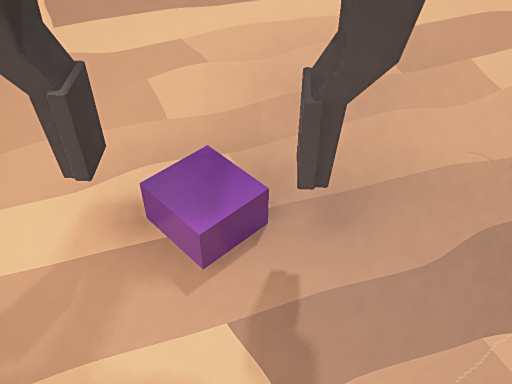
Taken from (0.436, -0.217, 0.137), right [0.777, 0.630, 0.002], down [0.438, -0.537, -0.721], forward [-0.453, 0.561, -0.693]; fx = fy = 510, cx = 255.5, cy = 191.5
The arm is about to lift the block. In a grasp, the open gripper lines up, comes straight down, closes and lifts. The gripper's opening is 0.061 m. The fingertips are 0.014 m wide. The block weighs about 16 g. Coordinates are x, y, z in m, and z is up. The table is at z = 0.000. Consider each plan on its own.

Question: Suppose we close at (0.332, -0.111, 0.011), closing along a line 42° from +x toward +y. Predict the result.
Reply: It slips out as the fingers close.

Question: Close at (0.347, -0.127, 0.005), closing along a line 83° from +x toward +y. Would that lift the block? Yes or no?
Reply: Yes

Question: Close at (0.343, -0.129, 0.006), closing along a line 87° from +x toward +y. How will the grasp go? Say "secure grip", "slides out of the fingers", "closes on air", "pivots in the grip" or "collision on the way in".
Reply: secure grip

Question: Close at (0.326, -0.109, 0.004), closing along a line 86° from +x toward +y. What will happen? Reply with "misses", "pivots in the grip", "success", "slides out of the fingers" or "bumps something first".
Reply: bumps something first

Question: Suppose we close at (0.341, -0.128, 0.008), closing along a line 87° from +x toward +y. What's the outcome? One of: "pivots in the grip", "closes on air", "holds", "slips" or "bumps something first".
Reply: holds

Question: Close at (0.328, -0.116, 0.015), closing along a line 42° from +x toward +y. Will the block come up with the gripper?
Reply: No

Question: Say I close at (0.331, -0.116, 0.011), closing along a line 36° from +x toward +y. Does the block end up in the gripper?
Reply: No

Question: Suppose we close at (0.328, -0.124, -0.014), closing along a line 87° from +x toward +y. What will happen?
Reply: A finger hits the table on the way in.

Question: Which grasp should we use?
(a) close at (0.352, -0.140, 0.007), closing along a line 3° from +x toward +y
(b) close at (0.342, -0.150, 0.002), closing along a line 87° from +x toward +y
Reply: (a)

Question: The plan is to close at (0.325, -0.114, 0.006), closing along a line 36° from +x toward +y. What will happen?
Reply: It slips out as the fingers close.
